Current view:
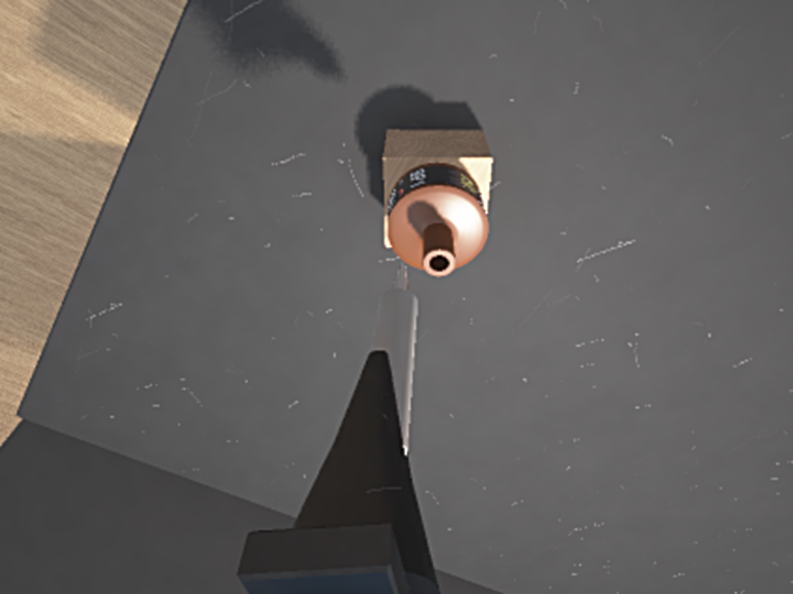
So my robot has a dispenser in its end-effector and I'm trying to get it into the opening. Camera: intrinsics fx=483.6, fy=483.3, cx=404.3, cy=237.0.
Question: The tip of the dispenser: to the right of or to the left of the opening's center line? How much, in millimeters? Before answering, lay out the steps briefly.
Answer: Tip at [403, 264], opening at [439, 263]
Gap along the axis ≈ 13.8 mm
Pushed straight in, it lands at [403, 244]
Its miss has a component of 35.2 px to the left
Scale that way ≈ 2.39 px/mm
Offset = 35.2 / 2.39 = 14.7 mm
Final answer: left, 14.7 mm

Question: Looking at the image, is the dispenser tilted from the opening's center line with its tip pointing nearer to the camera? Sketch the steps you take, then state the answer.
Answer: Tip at [403, 264]
30 mm back along its center line: [396, 319]
If it were straight, that would be at [400, 317]
The difference has a component of 2.5 px further from the camera
At about 2.21 px/mm, that's 2.5 / 2.21 = 1.1 mm
Its tail end leans asin(1.1 / 30) = 2° that way, so its tip points nearer to the camera
Final answer: yes

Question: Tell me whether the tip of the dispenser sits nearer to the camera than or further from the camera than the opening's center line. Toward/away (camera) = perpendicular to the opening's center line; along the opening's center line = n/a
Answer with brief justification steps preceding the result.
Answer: Tip at [403, 264], opening at [439, 263]
Gap along the axis ≈ 13.8 mm
Pushed straight in, it lands at [403, 244]
Its miss has a component of 19.1 px nearer to the camera
Scale that way ≈ 1.96 px/mm
Offset = 19.1 / 1.96 = 9.7 mm
Final answer: nearer

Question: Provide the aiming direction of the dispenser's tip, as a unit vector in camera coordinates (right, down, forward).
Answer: [0.07, -0.58, 0.81]

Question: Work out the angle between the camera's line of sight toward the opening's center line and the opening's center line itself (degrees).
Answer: 36°

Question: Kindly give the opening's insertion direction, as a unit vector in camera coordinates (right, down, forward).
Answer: [0.02, -0.55, 0.84]
